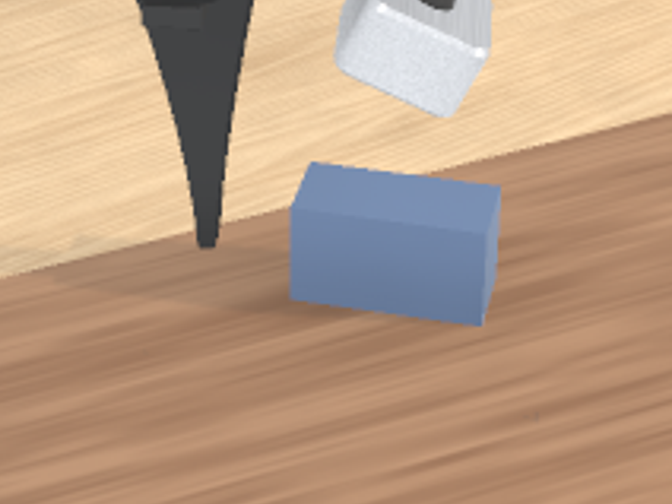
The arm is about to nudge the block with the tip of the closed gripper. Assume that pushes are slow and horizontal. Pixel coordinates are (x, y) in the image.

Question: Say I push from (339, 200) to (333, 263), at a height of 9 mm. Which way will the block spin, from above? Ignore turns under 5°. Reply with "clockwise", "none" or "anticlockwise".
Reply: anticlockwise
